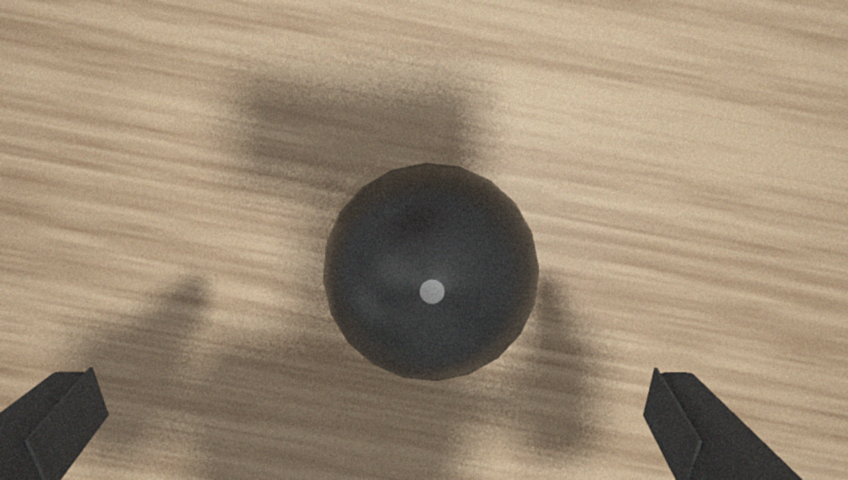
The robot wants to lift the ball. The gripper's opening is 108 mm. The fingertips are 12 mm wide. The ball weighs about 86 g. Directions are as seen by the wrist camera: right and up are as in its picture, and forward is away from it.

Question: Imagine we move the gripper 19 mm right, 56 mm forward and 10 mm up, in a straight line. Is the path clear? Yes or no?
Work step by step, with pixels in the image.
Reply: Path of the gripper's tip: (374, 391) to (454, 304)
Height above the table: 91 mm to 35 mm
Nothing is in the way.
Answer: Yes

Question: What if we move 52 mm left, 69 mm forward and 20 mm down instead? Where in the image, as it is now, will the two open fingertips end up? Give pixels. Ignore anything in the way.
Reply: (70, 392) and (399, 392)

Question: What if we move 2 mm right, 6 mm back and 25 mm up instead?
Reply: (89, 265) and (670, 265)

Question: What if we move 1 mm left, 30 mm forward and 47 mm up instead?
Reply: (171, 172) and (595, 172)

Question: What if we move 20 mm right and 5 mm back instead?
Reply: (190, 399) and (767, 399)

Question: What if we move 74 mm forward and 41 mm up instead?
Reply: (235, 207) and (554, 207)

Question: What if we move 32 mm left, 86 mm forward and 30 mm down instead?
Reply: (159, 405) and (458, 405)

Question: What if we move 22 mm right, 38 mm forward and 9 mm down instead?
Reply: (270, 384) and (671, 384)
